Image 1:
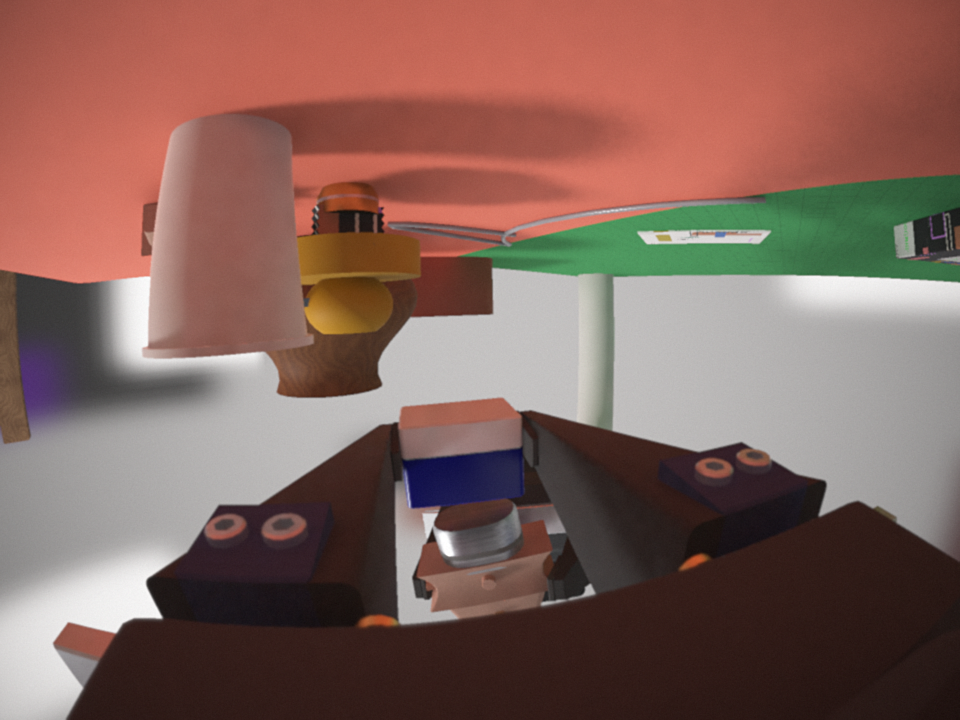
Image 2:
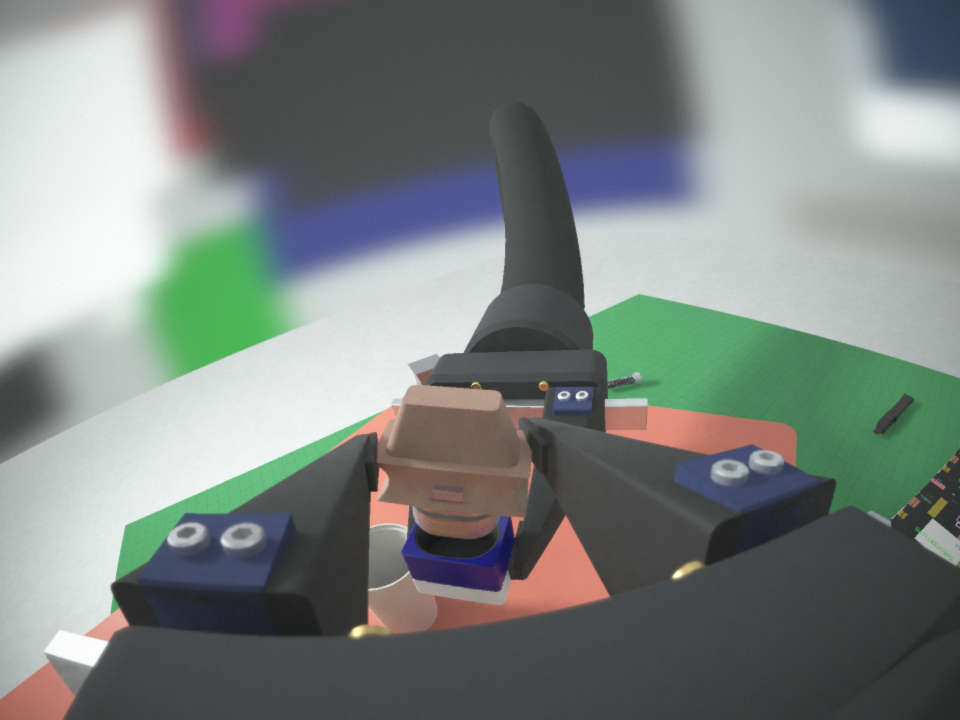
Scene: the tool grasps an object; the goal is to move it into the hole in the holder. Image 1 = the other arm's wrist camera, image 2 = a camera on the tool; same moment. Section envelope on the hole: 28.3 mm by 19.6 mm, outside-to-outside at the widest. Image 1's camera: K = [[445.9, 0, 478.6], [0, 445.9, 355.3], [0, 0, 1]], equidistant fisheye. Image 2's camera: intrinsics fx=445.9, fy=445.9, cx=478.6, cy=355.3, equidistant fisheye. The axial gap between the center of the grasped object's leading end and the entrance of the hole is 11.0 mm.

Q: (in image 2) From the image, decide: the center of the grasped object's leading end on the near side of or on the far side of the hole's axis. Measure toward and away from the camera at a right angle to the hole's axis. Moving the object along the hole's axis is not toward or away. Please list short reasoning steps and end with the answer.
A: Image 2: tip at [456, 516], hole at [456, 533]
Image 1: tip at [473, 514], hole at [462, 486]
Let g be the gap along the axis, d the offset away from image 2's camera, and s the offset to the right in image 2
s ≈ 1.7 mm
In image 2 it looks 5.3 mm out along the axis: 0.69 g + 0.73 d - 0.01 s = 5.3
In image 1 it looks 9.2 mm out along the axis: 0.91 g + 0.37 d + 0.17 s = 9.2
Solving: g = 11.1 mm, d = -3.2 mm
=> near side
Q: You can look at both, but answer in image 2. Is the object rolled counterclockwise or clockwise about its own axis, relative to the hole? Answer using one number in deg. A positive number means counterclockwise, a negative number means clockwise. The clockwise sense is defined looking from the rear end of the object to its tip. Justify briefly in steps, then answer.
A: Across its tip, its midline runs from [417, 511] to [496, 520]
Matched to the hole, that would run from [418, 507] to [495, 524]
So it's rolled about 8° counterclockwise
=> +8
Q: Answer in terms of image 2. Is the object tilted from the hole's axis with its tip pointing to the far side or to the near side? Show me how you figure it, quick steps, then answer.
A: Tip at [456, 516]
30 mm back along its center line: [453, 444]
If it were straight, that would be at [436, 443]
The difference has a component of 4.7 px to the near side
At about 2.05 px/mm, that's 4.7 / 2.05 = 2.3 mm
Its rear end leans asin(2.3 / 30) = 4° that way, so its tip points to the far side
=> far side
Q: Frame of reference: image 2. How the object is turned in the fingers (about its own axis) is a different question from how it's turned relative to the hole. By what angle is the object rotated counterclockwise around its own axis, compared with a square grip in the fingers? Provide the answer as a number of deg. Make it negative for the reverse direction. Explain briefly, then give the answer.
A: Across its tip, its midline runs from [417, 511] to [496, 520]
Square in the fingers, that would run from [416, 520] to [495, 511]
So it's rolled about 18° clockwise
=> -18
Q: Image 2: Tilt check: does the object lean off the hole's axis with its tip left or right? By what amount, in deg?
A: left, 9°
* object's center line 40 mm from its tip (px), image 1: [499, 605]
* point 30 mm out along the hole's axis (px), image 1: [469, 566]
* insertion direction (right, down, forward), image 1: [-0.06, -0.99, -0.13]
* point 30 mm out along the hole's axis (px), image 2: [437, 468]
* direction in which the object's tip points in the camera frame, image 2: [0.00, 0.89, 0.46]
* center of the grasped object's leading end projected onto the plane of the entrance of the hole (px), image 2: [462, 538]
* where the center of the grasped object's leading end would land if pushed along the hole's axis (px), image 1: [471, 483]
